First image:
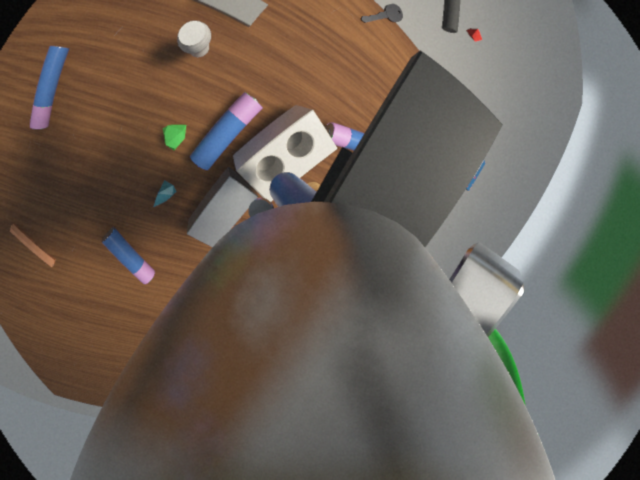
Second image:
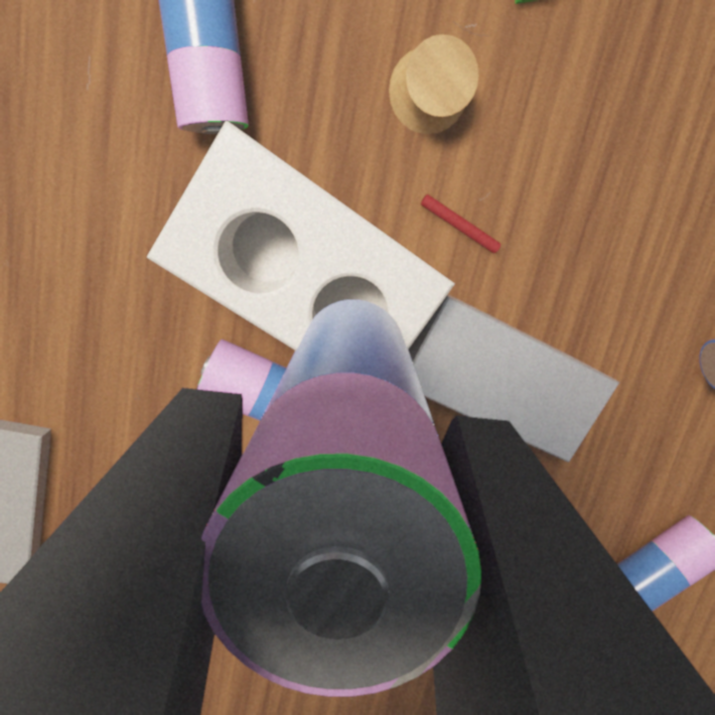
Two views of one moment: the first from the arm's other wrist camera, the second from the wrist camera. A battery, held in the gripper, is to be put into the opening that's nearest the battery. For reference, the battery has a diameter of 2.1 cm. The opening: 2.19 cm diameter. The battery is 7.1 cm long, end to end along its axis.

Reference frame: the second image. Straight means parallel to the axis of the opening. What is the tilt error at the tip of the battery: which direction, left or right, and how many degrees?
Right, 5°
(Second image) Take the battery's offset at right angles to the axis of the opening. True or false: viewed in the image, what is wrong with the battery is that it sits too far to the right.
False
